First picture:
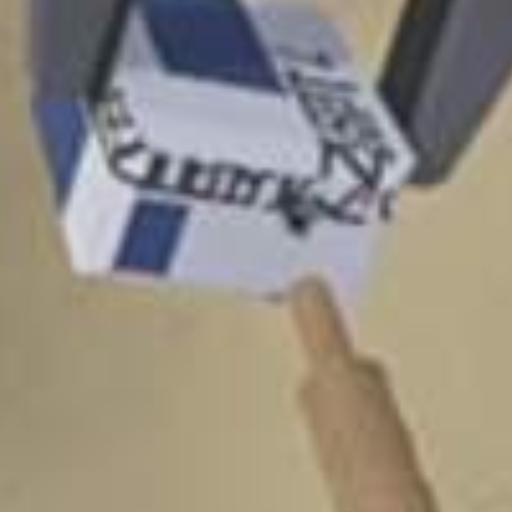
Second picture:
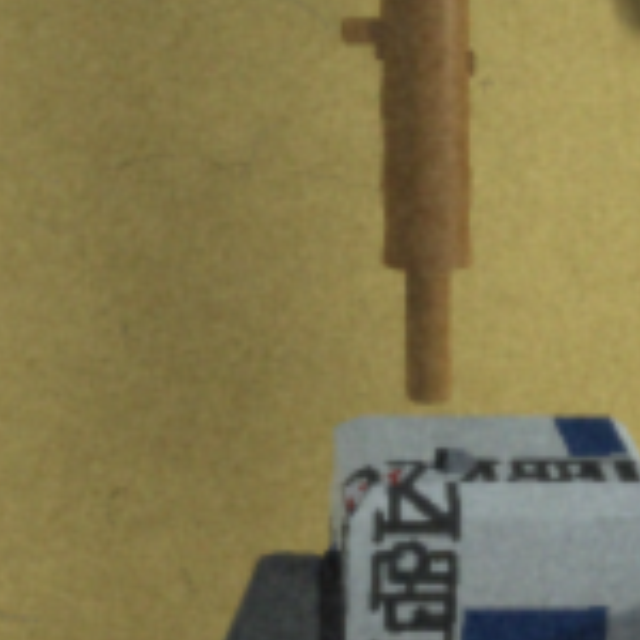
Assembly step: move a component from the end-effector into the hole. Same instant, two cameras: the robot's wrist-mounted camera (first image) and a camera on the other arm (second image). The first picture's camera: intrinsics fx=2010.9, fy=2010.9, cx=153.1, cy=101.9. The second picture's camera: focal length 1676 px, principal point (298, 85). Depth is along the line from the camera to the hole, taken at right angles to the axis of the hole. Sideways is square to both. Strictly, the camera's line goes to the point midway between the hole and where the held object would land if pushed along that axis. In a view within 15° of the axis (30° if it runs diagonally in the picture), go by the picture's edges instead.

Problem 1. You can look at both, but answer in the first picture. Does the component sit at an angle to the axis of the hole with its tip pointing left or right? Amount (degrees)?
Right, 3°
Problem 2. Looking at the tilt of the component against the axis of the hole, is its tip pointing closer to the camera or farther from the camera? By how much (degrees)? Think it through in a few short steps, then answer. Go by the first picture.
Tip at (307, 290)
20 mm back along its center line: (369, 464)
If it were straight, that would be at (373, 437)
The difference has a component of 24.9 px farther from the camera
At about 9.65 px/mm, that's 24.9 / 9.65 = 2.6 mm
Its back end leans asin(2.6 / 20) = 7° that way, so its tip points closer to the camera
=> Closer, 7°
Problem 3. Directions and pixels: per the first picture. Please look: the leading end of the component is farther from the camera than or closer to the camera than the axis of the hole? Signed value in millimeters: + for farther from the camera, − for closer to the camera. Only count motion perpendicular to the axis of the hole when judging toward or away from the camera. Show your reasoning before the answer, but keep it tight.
The first picture: tip at (307, 290), hole at (306, 215)
The second picture: tip at (428, 397), hole at (450, 460)
Let g be the gap along the axis, d the offset away from the first picture's camera, and s the offset to the right in the first picture
s ≈ -2.7 mm
In the first picture it looks 5.8 mm out along the axis: 0.59 g + 0.81 d + 0.01 s = 5.8
In the second picture it looks 5.1 mm out along the axis: 0.89 g + 0.3 d - 0.35 s = 5.1
Solving: g = 3.0 mm, d = 5.0 mm
=> +5.0
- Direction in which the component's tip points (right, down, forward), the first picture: [-0.18, -0.60, 0.78]
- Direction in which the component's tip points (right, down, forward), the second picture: [0.02, 0.99, 0.13]
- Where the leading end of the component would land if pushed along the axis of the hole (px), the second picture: (427, 429)
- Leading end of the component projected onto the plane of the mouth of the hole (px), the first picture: (298, 271)
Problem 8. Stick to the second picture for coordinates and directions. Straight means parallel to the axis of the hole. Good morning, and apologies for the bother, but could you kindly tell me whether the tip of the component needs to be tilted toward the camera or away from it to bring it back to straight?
Away
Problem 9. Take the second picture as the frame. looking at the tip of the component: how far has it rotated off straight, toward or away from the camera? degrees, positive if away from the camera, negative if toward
-7°
